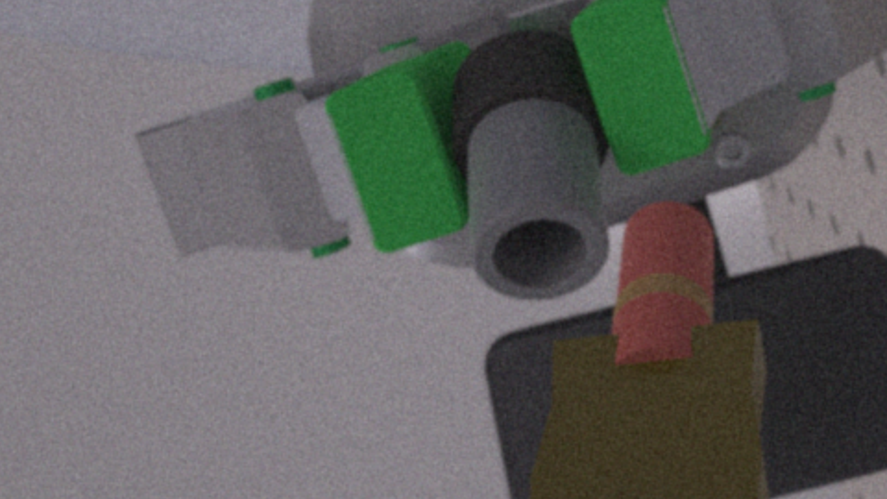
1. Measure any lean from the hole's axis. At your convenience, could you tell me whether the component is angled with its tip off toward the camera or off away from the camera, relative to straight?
Away
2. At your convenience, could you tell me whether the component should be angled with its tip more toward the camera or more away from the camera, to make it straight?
Toward
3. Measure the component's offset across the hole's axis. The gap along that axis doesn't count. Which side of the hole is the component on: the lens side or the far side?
the lens side
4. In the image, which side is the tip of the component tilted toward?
Right
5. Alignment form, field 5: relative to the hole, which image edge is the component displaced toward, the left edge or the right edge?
Right edge
